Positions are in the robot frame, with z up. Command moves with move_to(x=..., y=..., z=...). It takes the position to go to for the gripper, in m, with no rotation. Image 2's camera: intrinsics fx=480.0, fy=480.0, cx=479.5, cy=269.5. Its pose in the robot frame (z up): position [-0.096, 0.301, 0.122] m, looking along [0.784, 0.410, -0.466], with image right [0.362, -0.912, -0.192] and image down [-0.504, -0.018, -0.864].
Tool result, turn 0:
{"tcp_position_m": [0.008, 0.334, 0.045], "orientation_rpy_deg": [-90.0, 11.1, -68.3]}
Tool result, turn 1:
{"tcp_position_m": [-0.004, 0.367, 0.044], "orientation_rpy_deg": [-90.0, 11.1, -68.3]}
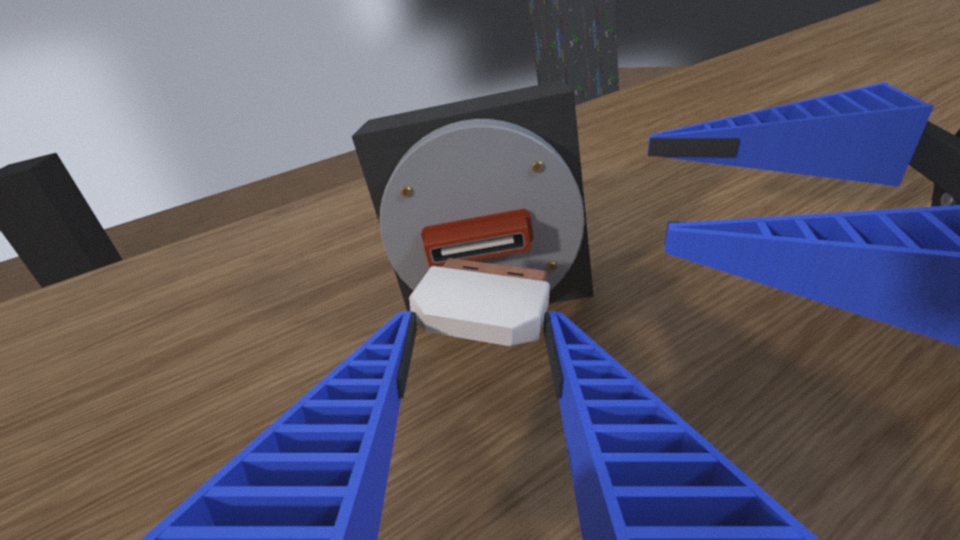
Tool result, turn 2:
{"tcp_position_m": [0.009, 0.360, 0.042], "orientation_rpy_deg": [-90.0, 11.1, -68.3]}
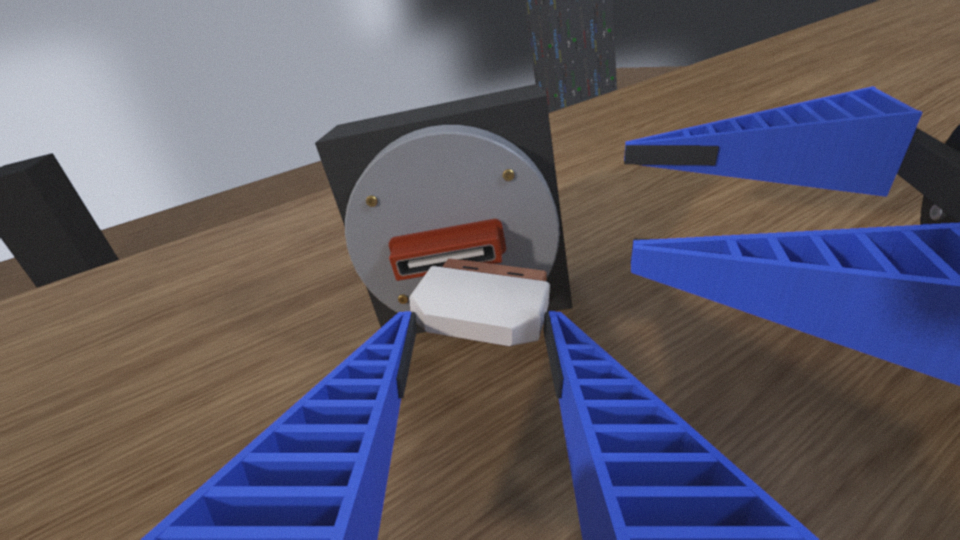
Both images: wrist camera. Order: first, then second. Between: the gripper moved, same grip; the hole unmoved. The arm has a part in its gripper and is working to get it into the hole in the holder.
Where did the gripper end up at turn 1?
[-0.004, 0.367, 0.044]
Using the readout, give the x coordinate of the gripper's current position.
0.009 m
